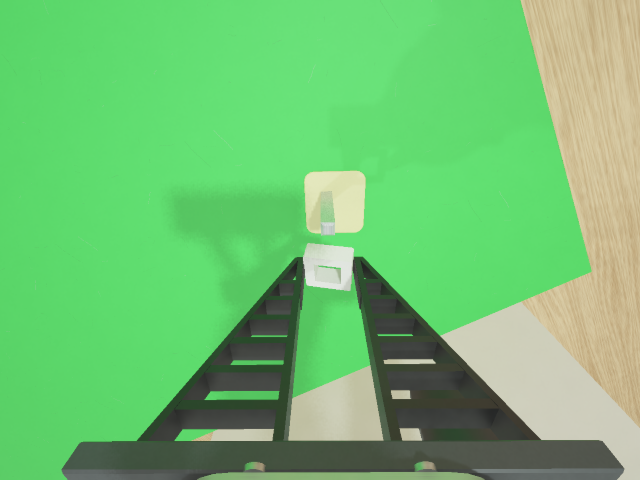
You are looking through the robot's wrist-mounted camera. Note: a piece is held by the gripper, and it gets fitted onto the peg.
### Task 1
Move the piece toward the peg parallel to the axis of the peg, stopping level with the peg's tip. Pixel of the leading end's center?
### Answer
(329, 234)
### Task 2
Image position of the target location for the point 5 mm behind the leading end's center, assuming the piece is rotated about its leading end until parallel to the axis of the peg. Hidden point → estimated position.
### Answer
(330, 265)
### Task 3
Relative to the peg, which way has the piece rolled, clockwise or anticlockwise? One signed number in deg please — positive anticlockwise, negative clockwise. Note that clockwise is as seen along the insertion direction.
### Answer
-1
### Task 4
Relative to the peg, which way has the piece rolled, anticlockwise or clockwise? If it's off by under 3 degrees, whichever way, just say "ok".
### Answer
ok
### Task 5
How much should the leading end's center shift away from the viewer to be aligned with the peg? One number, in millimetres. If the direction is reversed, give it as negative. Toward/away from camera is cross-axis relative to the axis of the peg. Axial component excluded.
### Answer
-3.2
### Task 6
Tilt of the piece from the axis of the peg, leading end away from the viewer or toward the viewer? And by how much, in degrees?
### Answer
toward, 18 degrees
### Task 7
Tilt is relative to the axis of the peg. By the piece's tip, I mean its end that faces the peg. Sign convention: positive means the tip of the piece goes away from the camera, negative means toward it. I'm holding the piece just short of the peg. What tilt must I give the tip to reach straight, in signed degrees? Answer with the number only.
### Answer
18
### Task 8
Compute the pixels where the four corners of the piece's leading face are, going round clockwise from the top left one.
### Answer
(306, 242), (354, 247), (352, 276), (310, 271)
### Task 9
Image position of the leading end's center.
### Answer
(330, 260)
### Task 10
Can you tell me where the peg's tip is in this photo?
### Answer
(328, 230)
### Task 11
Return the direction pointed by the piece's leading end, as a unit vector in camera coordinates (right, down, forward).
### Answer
[0.18, -0.71, 0.68]
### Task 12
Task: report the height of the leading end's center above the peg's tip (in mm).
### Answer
29.4 mm
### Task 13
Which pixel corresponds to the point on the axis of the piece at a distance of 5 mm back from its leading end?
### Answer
(329, 267)
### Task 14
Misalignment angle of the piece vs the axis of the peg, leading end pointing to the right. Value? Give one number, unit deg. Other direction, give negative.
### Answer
11
